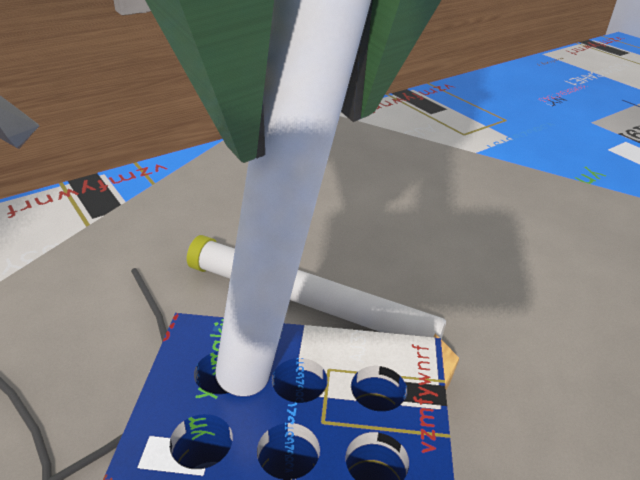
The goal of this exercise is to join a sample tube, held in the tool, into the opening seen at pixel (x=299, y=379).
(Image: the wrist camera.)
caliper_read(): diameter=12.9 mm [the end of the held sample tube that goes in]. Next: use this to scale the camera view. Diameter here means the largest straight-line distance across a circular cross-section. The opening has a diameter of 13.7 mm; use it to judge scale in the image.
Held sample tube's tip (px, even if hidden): [242, 374]
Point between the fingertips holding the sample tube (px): [303, 132]
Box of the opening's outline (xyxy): [271, 358, 327, 402]
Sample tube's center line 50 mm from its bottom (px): [274, 222]
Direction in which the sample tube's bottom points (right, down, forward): [-0.21, 0.72, 0.66]
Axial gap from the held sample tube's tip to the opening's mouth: 1.3 mm
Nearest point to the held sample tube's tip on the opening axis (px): [299, 376]
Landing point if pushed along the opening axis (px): [242, 378]

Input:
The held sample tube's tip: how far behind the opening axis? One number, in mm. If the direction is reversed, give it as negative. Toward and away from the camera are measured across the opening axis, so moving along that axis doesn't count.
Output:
1.4

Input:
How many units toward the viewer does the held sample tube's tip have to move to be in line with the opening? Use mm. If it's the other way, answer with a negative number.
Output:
1.4

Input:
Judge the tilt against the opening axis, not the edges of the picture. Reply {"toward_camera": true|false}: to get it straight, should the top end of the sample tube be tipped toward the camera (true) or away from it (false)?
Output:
{"toward_camera": false}

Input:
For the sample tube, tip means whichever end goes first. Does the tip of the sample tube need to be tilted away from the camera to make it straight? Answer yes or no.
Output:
no
